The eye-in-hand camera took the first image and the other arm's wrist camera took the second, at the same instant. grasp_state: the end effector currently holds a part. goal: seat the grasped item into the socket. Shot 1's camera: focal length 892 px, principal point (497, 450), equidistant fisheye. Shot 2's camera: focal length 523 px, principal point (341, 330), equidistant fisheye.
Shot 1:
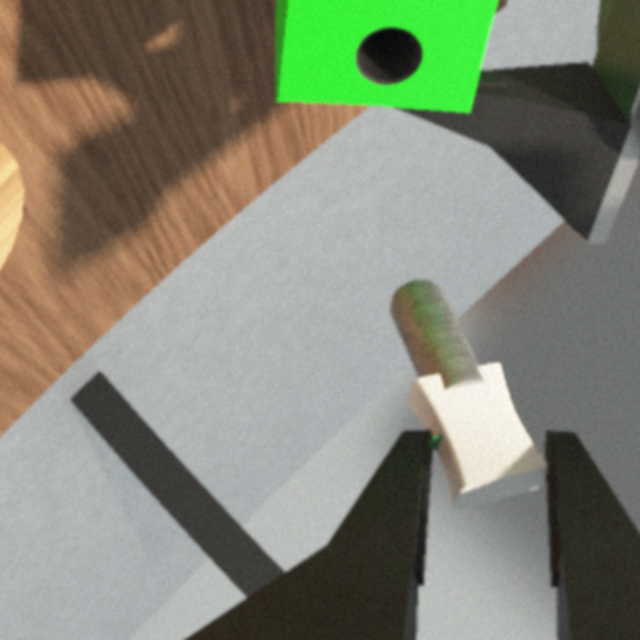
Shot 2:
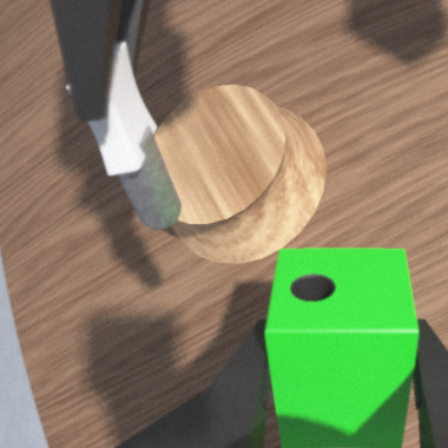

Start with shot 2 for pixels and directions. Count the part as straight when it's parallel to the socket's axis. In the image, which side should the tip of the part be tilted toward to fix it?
Left
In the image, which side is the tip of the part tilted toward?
Right
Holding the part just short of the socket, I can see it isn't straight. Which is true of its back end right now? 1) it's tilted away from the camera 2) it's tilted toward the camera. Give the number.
2
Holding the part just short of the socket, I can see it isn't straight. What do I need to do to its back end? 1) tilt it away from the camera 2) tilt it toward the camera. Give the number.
1
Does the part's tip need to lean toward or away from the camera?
It needs to lean toward the camera.
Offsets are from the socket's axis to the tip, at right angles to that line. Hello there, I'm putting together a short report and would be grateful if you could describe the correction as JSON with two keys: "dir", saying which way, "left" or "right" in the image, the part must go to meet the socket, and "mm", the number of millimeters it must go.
{"dir": "right", "mm": 33}
